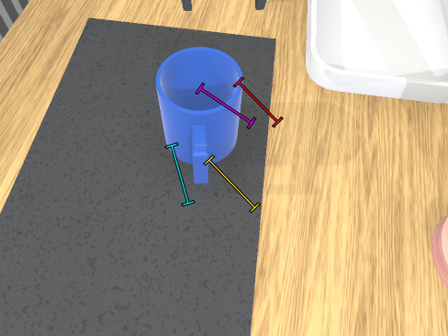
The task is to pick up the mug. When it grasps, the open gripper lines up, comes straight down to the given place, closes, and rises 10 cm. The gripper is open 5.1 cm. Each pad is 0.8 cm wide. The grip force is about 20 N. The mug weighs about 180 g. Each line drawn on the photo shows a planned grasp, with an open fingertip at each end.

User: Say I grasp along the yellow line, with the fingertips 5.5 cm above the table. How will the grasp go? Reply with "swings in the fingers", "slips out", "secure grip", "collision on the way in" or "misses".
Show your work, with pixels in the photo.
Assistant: Open fingertips: (209, 160) and (254, 207)
Way in: a finger hits the mug at (201, 148).
Answer: collision on the way in
